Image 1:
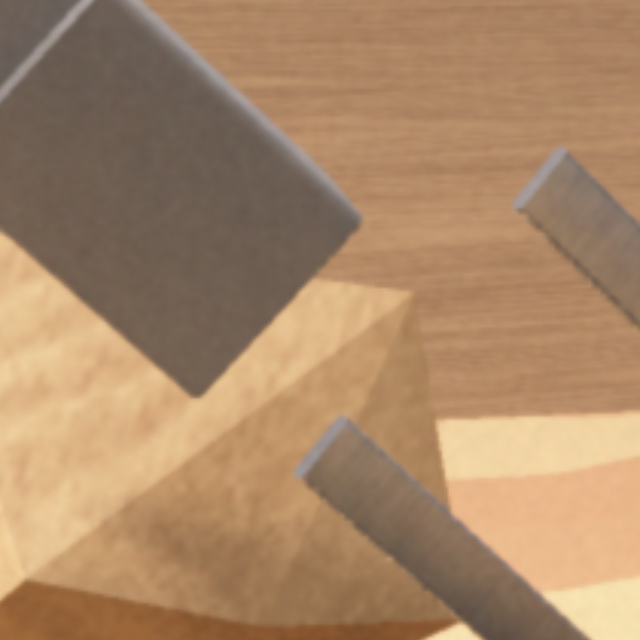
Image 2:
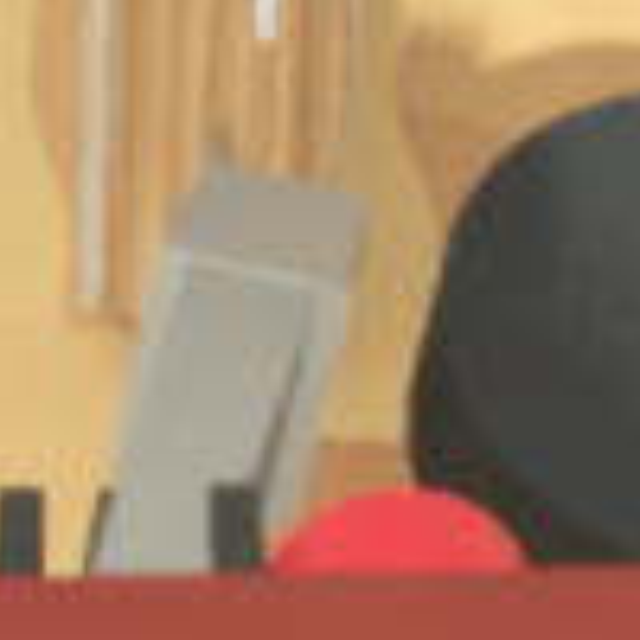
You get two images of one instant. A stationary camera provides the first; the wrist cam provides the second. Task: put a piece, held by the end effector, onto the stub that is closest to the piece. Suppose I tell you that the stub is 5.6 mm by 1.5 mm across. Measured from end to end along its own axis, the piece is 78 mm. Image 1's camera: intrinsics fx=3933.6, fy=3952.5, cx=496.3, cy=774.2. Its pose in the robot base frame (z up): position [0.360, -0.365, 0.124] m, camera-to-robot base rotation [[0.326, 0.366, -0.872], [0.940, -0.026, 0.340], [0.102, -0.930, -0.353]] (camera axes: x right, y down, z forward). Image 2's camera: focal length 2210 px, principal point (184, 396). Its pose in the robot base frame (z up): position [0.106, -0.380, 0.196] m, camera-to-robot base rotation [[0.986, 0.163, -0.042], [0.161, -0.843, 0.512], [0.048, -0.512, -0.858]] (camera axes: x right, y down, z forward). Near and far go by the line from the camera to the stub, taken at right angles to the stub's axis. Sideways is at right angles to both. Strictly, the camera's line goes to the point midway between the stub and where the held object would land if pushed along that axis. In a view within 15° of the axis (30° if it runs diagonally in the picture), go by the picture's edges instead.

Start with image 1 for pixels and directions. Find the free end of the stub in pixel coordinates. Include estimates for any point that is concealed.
(320, 446)

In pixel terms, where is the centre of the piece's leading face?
(262, 286)

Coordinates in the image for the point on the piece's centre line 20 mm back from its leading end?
(53, 97)

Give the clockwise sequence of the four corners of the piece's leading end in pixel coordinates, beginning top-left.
(326, 171), (367, 221), (197, 405), (162, 347)

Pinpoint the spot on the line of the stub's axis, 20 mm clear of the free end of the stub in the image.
(132, 278)

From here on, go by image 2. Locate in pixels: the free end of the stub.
(251, 307)

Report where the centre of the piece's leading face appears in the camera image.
(263, 284)

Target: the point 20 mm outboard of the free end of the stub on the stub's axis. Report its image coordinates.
(267, 391)

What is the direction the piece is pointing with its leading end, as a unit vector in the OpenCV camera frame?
[0.13, -0.33, 0.94]

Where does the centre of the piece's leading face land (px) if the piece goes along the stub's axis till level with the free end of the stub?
(253, 241)

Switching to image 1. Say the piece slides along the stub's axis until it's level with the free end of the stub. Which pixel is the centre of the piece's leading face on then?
(370, 385)

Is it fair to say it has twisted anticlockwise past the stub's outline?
No

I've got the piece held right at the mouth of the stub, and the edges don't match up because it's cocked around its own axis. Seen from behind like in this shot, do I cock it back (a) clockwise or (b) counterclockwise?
b

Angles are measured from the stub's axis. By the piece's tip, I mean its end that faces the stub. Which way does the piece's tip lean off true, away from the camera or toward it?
Toward

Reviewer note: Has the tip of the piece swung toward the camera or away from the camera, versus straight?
The tip has swung 9° toward the camera.

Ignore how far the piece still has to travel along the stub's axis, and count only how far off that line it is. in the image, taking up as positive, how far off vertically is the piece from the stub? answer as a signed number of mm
+5.6 mm

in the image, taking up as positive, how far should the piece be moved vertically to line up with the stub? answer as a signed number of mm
-5.6 mm
